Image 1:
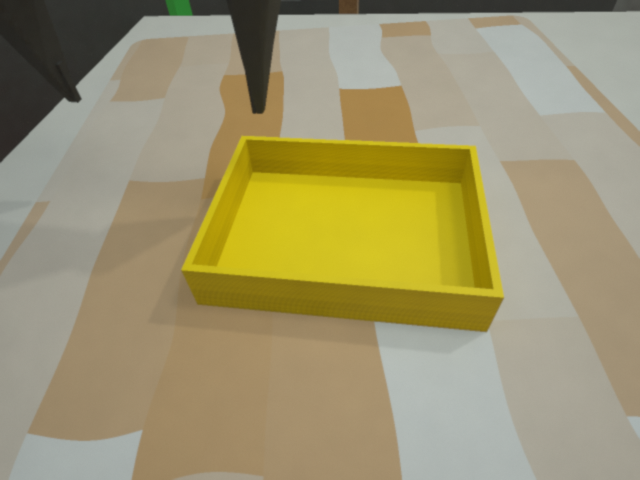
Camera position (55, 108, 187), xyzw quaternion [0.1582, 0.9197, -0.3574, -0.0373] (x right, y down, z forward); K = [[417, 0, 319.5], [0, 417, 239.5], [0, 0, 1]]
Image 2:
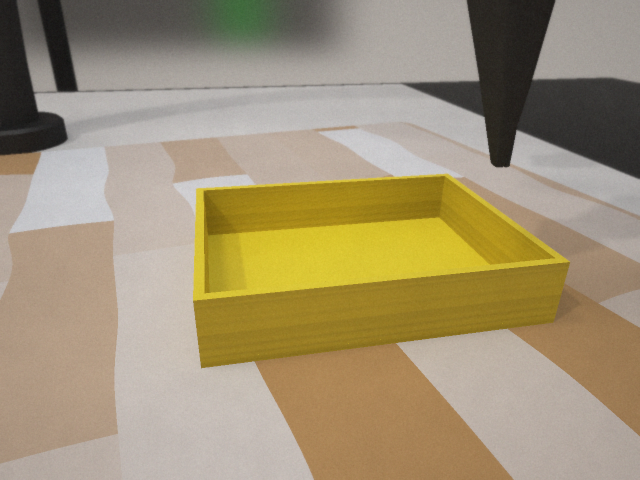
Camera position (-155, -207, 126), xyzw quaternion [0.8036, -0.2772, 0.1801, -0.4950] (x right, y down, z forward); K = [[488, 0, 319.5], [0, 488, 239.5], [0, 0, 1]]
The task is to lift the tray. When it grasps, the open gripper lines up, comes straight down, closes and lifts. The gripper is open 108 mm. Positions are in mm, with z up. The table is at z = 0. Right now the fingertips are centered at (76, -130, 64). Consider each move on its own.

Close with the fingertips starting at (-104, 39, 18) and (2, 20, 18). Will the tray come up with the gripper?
No.

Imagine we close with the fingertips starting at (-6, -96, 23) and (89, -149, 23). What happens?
It's held firmly, and lifts cleanly.

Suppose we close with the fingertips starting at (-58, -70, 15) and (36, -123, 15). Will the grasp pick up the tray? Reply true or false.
false

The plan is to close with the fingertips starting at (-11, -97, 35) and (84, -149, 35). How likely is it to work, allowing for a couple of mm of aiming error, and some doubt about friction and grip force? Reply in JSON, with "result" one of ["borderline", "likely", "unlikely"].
{"result": "unlikely"}

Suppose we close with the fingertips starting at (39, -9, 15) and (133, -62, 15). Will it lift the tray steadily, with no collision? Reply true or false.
false

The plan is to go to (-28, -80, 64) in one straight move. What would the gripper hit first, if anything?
Nothing

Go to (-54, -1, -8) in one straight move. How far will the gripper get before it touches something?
About 100 mm
